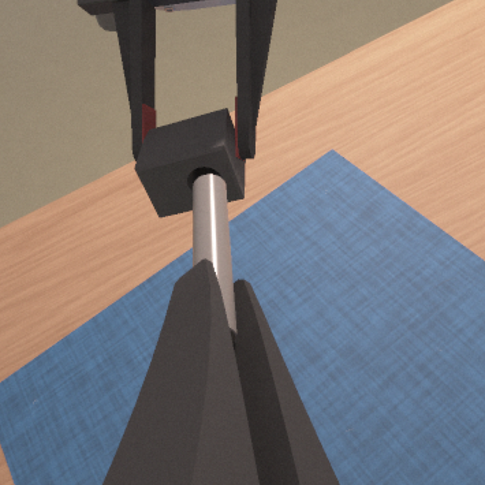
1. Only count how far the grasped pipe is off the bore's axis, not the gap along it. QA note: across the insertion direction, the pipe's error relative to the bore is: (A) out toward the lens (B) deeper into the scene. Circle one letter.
A

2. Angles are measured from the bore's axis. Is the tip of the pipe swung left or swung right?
It's swung left.

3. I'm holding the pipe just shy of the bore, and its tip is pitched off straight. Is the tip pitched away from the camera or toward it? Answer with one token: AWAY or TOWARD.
TOWARD

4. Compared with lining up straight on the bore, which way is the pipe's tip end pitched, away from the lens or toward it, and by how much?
Toward the lens, 4.3°

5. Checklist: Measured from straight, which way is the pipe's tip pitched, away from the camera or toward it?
The tip is pitched 4.3° toward the camera.

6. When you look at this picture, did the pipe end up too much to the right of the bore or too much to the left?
right
